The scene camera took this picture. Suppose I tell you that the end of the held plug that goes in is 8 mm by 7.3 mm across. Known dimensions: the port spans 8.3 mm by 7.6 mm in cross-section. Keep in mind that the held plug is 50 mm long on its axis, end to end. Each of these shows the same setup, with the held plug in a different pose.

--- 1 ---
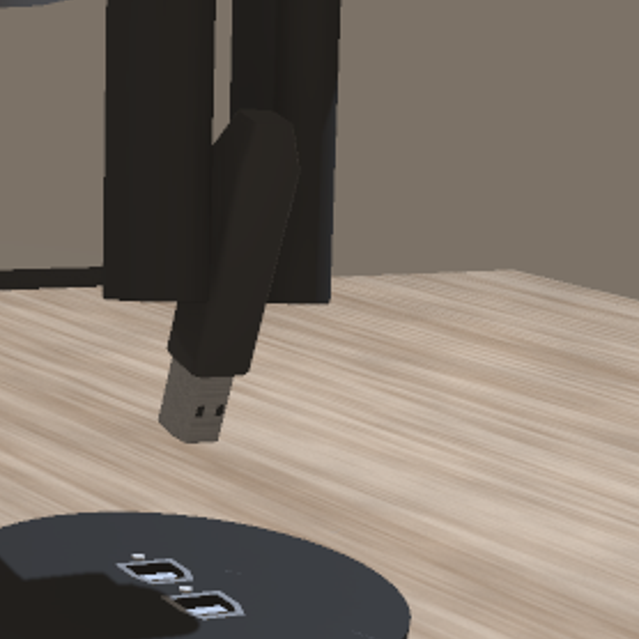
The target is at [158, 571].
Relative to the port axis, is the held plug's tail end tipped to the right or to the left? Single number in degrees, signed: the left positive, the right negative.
-6
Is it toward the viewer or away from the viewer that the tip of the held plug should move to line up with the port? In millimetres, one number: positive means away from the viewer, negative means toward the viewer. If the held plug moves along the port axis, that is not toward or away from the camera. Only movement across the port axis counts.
2.6
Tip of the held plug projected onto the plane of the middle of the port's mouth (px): [174, 579]
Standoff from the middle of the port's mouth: 24.3 mm

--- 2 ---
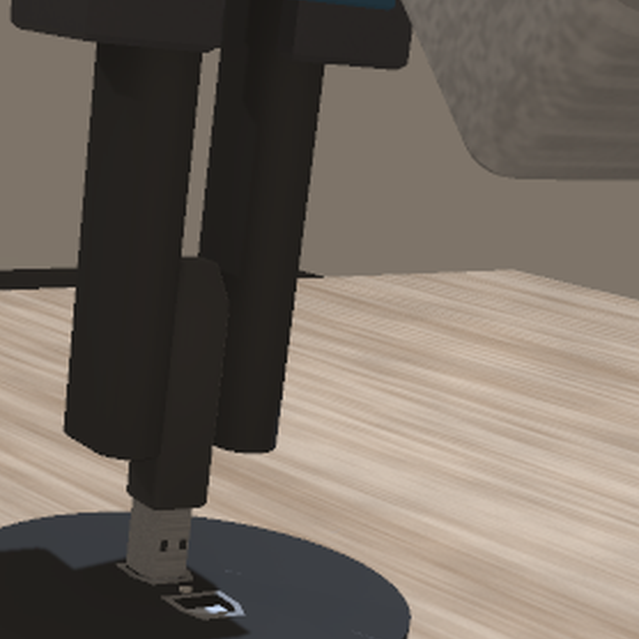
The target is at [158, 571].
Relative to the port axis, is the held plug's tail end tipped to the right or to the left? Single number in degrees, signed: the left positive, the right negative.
0
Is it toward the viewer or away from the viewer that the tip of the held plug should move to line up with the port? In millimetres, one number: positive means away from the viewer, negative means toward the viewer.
0.0
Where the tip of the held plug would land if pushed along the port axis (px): [158, 571]
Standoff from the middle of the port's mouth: 0.1 mm

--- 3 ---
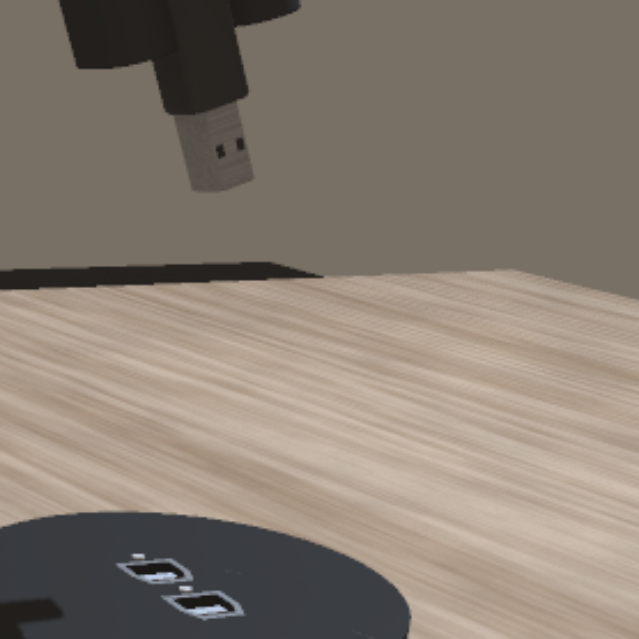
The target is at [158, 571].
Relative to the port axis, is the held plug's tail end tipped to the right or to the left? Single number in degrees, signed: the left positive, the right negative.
20
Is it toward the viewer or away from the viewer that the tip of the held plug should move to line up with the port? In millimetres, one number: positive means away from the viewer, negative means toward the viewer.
-1.2
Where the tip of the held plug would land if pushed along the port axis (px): [183, 572]
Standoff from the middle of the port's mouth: 62.0 mm

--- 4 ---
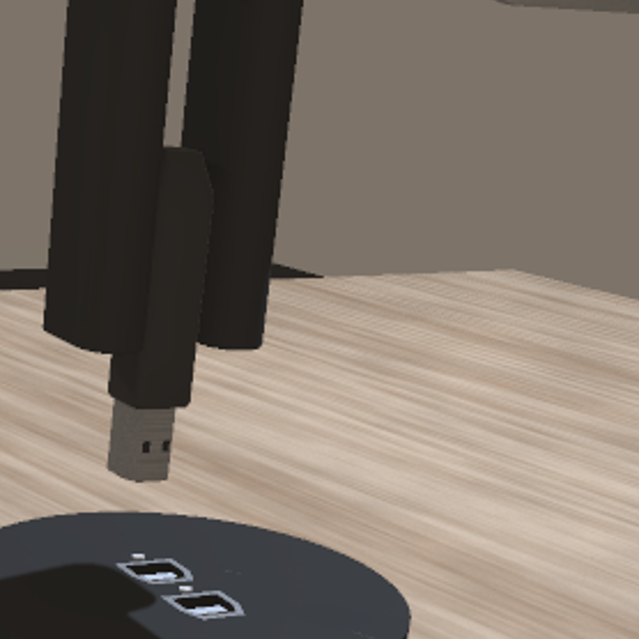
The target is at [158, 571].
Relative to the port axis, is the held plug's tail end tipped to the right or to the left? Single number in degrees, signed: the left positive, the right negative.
0
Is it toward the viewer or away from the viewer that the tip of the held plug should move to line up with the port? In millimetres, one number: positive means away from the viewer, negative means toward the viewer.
1.8
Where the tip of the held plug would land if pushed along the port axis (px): [130, 572]
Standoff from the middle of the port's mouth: 16.3 mm

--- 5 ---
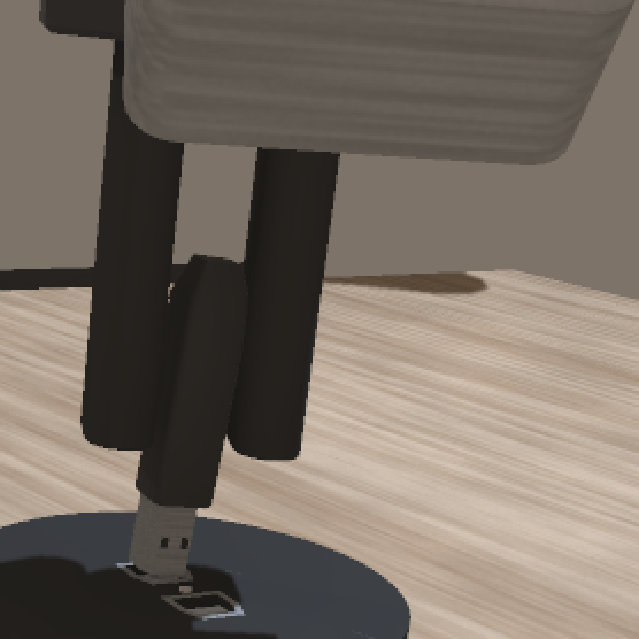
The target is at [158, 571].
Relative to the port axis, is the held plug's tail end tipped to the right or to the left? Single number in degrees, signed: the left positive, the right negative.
-4
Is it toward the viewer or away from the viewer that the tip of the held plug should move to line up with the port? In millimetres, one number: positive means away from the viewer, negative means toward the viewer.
0.0
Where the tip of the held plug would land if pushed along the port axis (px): [159, 571]
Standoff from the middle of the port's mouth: 0.5 mm

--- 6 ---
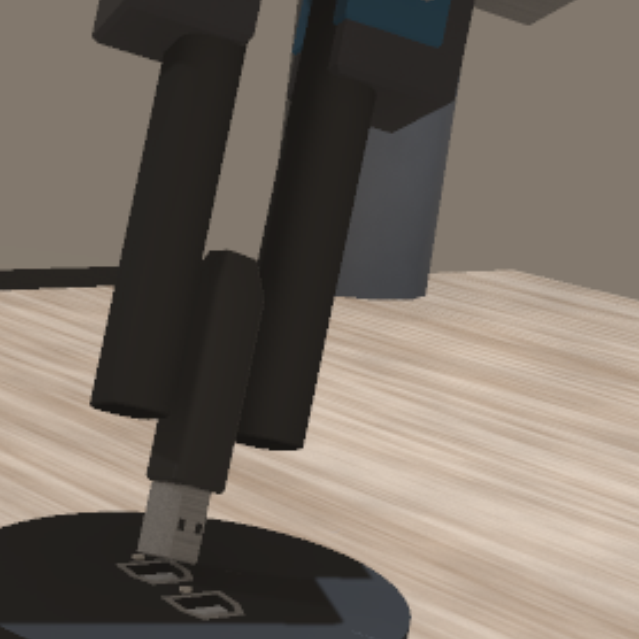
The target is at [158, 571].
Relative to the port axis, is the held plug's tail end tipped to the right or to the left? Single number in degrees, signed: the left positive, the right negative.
-6
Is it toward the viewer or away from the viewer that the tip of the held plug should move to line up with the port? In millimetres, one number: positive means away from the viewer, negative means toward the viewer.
-1.2
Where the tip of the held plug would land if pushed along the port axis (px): [168, 570]
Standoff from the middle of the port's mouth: 1.9 mm

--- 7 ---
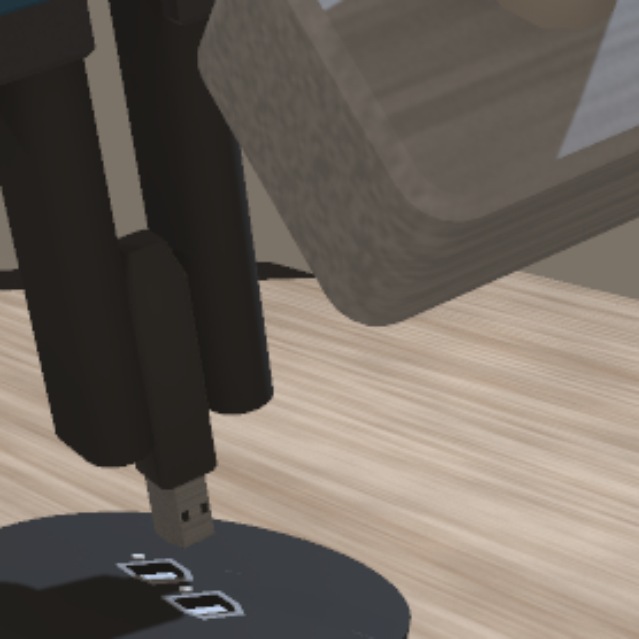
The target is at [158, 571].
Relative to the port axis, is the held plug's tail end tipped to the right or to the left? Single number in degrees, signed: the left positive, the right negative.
14
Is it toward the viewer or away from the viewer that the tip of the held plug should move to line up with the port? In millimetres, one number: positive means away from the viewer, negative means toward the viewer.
1.0
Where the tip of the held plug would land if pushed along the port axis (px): [183, 576]
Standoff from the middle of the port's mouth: 7.5 mm

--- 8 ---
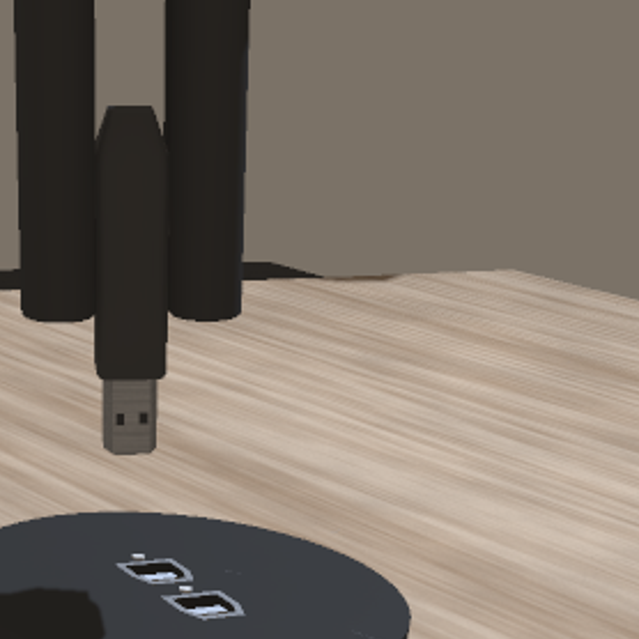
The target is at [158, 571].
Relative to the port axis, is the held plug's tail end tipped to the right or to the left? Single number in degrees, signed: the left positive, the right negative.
5
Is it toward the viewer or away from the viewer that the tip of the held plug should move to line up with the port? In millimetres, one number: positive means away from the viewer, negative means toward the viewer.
7.8
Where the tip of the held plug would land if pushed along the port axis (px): [116, 584]
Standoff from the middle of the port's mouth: 22.3 mm
